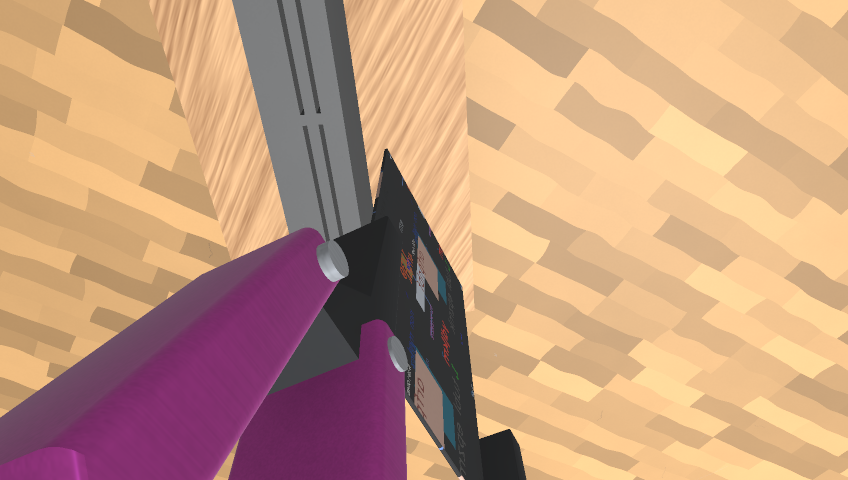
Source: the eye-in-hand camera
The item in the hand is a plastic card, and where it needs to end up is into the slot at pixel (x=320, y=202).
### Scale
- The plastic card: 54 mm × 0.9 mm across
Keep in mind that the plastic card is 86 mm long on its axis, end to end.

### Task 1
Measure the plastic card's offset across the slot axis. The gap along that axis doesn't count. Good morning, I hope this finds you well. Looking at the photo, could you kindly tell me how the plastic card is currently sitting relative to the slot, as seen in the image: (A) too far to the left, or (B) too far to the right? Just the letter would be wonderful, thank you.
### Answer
B
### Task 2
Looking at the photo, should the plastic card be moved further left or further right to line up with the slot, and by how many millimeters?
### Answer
Further left, 34.6 mm
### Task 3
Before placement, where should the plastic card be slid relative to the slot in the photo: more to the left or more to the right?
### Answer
It should be slid more to the left.
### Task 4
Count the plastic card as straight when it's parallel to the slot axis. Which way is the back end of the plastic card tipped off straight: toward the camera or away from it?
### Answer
The back end is tipped toward the camera.
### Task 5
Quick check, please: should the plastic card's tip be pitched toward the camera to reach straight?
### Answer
Yes
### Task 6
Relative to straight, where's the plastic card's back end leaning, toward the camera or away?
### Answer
It's leaning toward the camera.
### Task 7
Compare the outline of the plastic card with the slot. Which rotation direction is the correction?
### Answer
Clockwise
